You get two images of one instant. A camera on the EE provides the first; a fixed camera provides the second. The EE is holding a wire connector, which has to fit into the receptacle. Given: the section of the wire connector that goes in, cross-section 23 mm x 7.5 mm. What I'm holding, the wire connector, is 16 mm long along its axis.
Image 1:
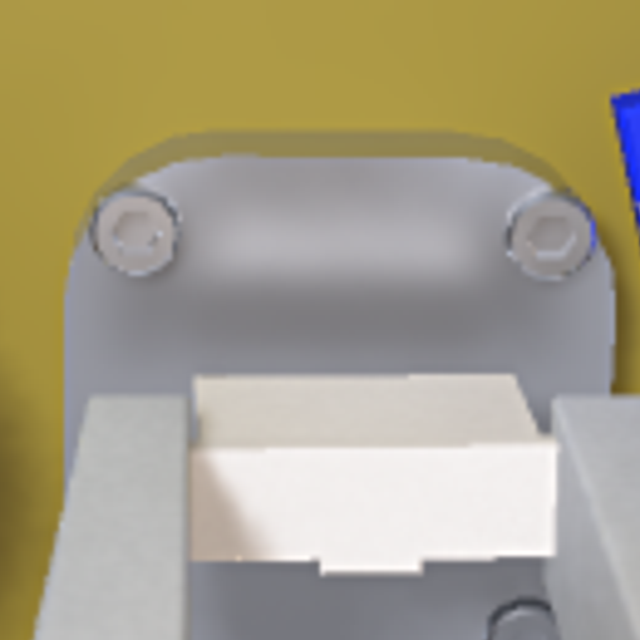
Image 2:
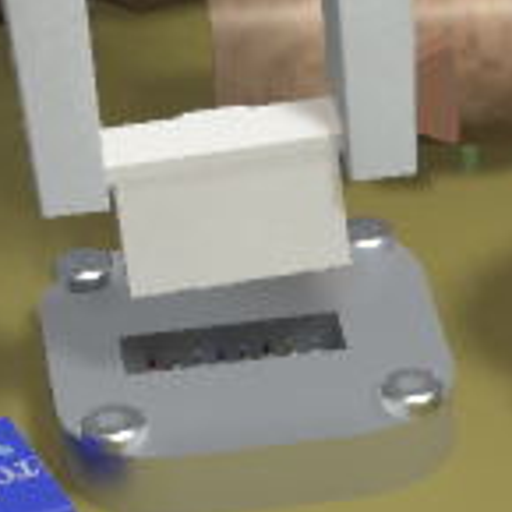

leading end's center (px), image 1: (352, 423)
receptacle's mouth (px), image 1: (354, 426)
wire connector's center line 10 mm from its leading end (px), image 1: (365, 472)
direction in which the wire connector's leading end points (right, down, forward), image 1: [-0.03, -0.31, 0.95]
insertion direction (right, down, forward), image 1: [0.00, -0.33, 0.94]
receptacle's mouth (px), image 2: (232, 342)
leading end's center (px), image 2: (237, 265)
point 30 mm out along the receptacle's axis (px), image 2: (207, 89)
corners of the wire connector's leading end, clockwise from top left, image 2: (123, 263), (340, 231), (351, 266), (131, 300)
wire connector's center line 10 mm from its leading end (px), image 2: (225, 181)
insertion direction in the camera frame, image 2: [0.01, 0.79, 0.61]
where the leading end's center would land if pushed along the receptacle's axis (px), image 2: (246, 364)
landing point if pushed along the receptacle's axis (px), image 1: (344, 366)
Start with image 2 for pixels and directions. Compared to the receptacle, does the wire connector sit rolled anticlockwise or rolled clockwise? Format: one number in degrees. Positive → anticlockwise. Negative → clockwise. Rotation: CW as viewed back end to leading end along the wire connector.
1
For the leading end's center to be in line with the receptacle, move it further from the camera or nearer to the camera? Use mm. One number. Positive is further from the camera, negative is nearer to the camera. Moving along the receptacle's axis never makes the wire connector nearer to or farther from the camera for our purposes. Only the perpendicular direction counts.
5
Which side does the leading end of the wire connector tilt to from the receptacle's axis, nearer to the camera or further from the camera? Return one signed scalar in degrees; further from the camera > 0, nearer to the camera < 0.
1
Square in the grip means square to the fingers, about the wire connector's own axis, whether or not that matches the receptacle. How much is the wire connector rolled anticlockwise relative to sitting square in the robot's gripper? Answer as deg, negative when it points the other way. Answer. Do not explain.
0
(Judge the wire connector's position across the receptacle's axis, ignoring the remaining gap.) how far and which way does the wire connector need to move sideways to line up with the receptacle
1 mm left
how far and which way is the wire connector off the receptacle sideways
1 mm right
